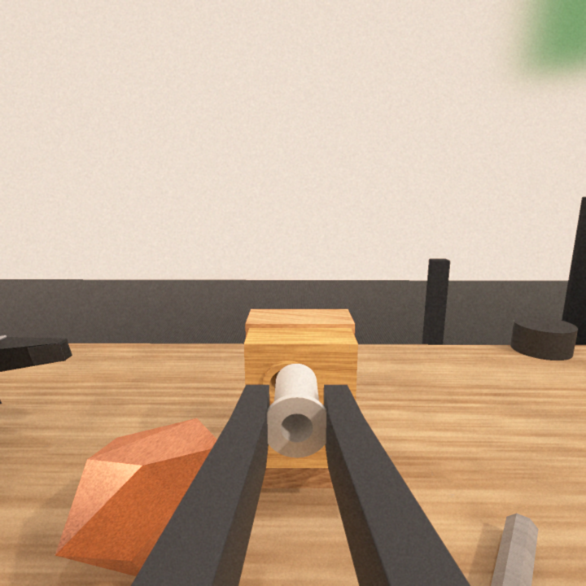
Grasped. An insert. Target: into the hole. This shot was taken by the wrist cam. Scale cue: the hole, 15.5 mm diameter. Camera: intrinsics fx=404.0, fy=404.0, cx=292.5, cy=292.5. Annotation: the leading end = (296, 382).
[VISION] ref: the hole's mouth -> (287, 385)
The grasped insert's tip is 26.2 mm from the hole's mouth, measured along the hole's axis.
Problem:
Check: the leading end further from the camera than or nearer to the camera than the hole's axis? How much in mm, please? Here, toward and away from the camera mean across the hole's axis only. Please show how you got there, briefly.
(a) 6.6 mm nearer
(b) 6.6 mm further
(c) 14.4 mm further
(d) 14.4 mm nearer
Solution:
Leading end at (296, 382), hole at (287, 385)
Gap along the axis ≈ 26.2 mm
Pushed straight in, it lands at (295, 354)
Its miss has a component of 31.0 px nearer to the camera
Scale that way ≈ 2.15 px/mm
Offset = 31.0 / 2.15 = 14.4 mm
Answer: d
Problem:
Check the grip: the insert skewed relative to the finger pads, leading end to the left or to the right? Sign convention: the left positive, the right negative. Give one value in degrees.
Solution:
0
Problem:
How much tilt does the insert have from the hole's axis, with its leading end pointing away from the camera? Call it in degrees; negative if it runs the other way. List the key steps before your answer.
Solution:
If it were straight, the insert would be seen about 26° from end-on
It's seen about 27° from end-on
Its rear end leans 27 - 26 = 1° further from the camera, so its leading end points nearer to the camera
Answer: -1
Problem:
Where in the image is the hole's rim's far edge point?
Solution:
(287, 401)
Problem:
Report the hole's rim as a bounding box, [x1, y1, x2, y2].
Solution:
[269, 369, 305, 401]
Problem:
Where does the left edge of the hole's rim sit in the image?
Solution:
(269, 385)
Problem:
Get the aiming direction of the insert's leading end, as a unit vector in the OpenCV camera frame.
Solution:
[0.00, -0.25, 0.97]
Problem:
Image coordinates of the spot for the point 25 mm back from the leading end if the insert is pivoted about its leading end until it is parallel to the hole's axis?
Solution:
(296, 419)
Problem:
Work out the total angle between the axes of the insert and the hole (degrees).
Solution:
1 degree
